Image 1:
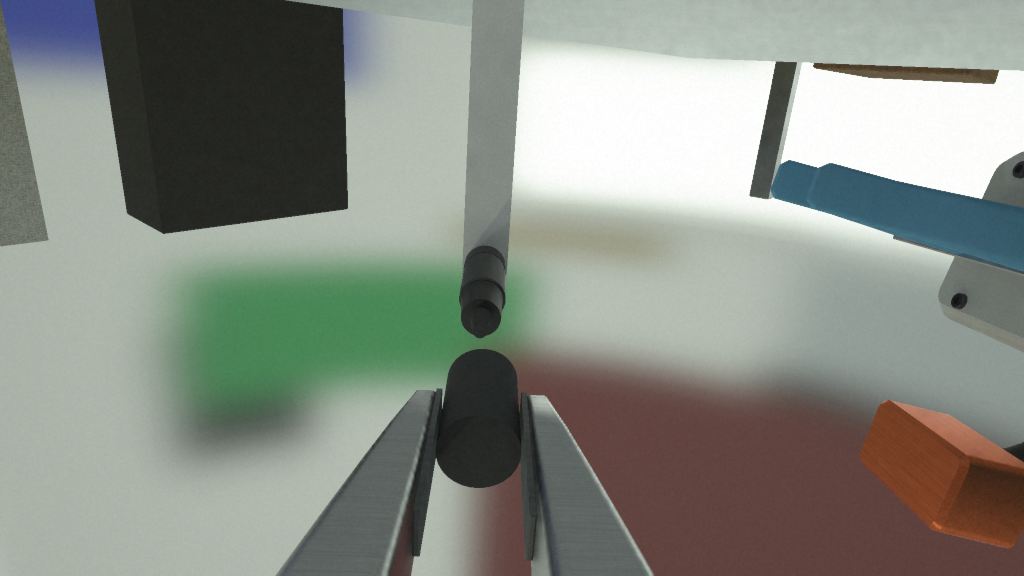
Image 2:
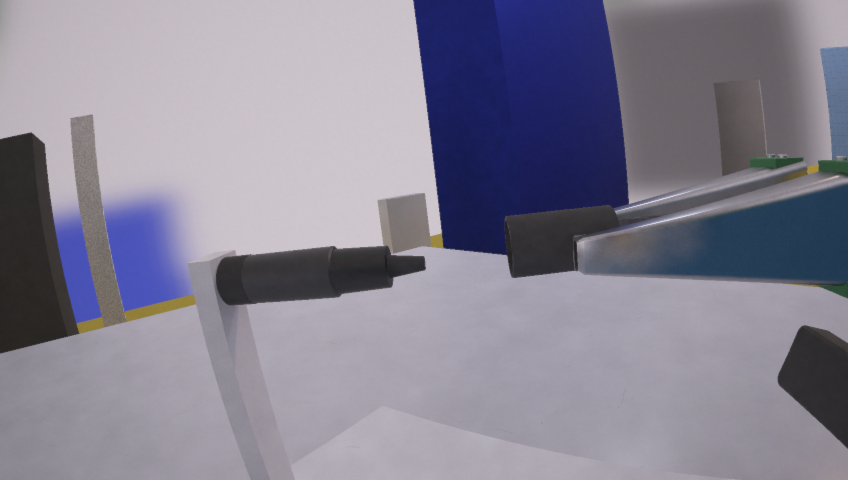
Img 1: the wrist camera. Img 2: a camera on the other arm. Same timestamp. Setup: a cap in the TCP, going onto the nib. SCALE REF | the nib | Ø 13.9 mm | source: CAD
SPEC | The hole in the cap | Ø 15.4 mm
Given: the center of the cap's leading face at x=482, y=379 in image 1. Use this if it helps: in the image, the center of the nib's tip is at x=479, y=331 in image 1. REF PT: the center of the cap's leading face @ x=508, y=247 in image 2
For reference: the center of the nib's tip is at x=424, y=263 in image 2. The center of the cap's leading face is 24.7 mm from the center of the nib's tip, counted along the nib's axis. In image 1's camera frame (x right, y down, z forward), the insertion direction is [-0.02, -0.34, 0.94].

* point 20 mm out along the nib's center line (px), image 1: x=477, y=362
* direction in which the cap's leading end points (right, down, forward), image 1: [-0.02, -0.34, 0.94]
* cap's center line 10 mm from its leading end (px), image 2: x=542, y=243
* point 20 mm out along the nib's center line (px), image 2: x=492, y=256
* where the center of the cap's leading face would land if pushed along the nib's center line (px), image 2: x=423, y=256
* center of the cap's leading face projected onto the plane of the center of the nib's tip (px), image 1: x=484, y=339
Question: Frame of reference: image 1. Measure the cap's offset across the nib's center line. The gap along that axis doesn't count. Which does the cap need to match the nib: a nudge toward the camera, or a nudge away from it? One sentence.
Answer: It needs a nudge toward the camera.
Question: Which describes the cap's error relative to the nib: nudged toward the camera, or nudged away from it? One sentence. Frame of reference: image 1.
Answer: It's nudged away from the camera.
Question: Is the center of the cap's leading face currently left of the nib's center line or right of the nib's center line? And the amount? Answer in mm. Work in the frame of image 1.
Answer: right, 1.5 mm
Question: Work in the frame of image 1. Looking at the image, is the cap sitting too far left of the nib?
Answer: No
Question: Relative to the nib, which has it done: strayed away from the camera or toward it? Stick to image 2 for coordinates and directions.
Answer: toward
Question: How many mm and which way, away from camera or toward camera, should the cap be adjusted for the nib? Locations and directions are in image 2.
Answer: 2.0 mm away from the camera.
